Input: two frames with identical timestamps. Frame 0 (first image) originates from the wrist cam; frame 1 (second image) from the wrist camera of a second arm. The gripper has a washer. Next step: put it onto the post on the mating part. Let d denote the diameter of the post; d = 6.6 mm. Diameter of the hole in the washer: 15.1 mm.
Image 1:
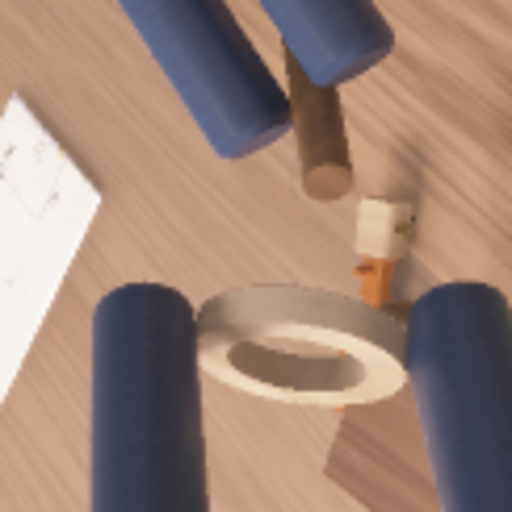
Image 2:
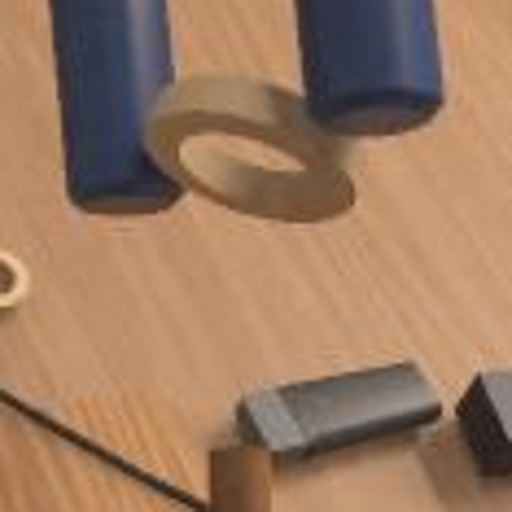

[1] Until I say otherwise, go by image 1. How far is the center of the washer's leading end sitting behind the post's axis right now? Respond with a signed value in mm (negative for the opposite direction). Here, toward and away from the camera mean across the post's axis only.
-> -6.5
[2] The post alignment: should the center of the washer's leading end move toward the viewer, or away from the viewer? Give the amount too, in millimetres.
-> 6.5 mm away
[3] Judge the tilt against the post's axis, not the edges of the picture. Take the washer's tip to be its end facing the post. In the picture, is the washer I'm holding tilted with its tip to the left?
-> No
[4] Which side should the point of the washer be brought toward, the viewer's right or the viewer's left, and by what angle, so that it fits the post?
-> The viewer's left, 14°
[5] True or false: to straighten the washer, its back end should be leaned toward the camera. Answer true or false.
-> true
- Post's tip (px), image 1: (328, 183)
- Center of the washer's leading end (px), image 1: (301, 329)
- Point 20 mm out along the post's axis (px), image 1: (348, 304)
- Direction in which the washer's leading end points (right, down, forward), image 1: [0.18, -0.86, 0.48]
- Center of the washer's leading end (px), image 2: (247, 171)
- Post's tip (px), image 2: (238, 451)
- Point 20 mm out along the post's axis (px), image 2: (235, 269)
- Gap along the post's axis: 28.0 mm
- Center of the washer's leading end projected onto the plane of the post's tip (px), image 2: (253, 438)
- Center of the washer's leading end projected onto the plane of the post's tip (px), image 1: (278, 152)
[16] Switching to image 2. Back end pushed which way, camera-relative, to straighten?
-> Toward the camera.
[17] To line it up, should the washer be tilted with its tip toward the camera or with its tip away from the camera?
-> Tilt it 6° with its tip away from the camera.
